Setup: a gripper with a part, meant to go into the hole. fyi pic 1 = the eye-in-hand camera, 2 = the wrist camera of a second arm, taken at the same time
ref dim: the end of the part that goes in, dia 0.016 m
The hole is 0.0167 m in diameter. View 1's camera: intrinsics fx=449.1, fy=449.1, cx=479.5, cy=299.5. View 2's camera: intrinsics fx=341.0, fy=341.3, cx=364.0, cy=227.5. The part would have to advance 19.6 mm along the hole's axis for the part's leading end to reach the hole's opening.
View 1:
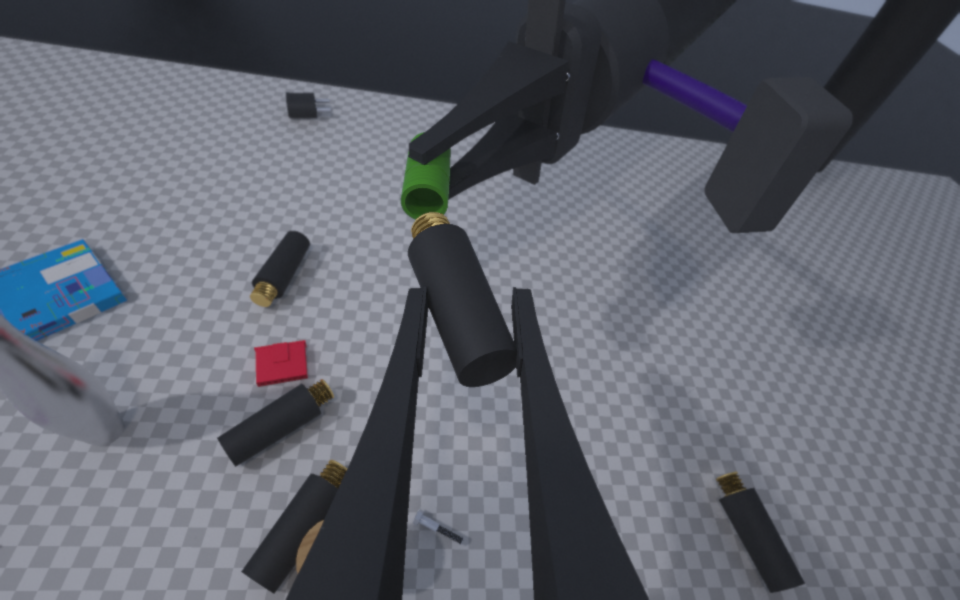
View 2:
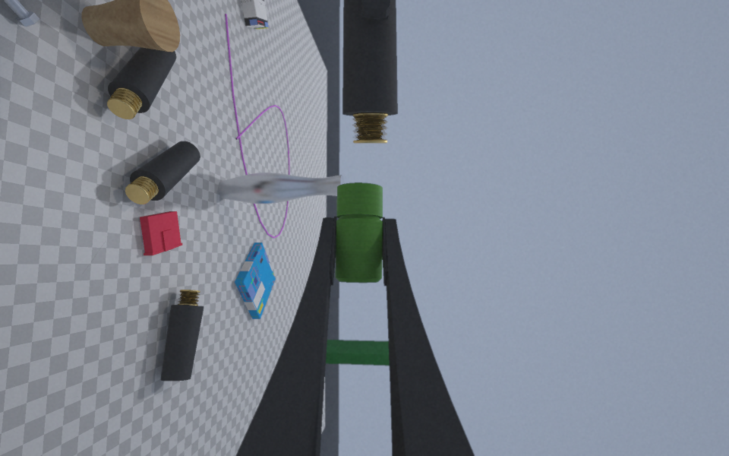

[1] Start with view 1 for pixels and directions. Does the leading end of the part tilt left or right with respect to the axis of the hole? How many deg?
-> 19° left
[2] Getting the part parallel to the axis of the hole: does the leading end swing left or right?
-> right
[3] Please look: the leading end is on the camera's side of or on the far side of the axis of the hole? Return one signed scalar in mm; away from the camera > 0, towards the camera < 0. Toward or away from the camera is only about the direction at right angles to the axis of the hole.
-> -4.8
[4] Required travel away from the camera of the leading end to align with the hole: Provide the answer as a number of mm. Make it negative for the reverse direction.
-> +4.8
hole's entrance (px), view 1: (424,203)
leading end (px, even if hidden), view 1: (429,226)
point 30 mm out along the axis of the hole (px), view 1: (419,253)
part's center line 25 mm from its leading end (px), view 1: (448,271)
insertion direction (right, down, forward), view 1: [-0.01, -0.78, 0.63]
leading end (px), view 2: (370,143)
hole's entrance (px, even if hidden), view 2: (360,187)
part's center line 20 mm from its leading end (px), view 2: (370,95)
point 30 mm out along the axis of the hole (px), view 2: (360,124)
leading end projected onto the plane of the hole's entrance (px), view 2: (369,186)
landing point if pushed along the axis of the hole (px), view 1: (432,195)
